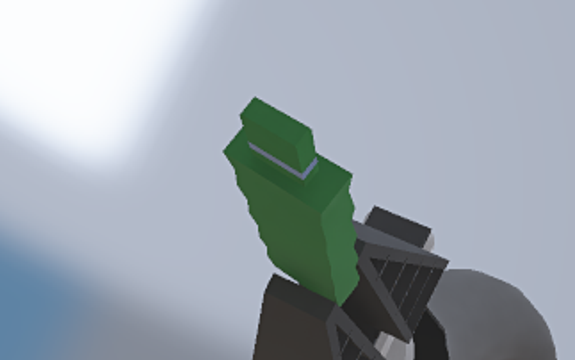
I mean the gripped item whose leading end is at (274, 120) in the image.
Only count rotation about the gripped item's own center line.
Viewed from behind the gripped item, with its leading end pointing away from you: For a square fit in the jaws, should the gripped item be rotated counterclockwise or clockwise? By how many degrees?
10 degrees clockwise

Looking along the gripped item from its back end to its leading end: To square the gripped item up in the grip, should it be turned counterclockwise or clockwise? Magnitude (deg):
10 degrees clockwise
